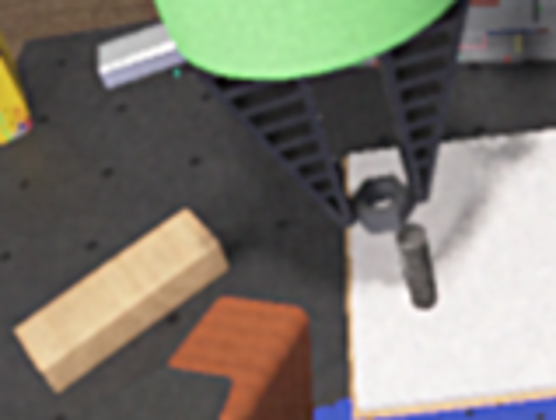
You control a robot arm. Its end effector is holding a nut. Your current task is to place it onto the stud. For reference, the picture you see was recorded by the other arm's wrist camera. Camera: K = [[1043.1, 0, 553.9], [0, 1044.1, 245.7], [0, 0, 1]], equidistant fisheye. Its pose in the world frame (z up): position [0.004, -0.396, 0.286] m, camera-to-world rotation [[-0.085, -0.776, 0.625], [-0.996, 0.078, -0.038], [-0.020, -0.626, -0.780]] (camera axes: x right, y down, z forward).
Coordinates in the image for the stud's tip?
(410,234)
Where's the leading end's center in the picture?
(385,214)
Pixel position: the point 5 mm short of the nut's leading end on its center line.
(382,202)
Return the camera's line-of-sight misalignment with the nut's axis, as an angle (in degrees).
45.5
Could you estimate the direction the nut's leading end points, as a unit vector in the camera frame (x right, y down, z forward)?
[0.09, 0.66, 0.75]
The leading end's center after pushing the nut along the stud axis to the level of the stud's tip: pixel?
(389,231)
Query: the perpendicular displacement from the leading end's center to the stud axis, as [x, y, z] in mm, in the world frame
[-1.8, -6.5, -0.2]
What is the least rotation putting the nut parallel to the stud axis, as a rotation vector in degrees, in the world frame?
[4, -7, 0]
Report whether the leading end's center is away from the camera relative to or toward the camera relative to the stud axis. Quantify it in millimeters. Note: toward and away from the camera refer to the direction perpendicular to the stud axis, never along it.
2.9 mm away
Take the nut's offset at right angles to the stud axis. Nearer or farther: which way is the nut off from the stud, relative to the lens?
Farther
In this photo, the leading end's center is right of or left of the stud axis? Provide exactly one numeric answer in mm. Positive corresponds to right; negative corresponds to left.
-6.0
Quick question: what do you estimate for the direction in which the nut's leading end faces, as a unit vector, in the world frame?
[-0.05, -0.07, -1.00]
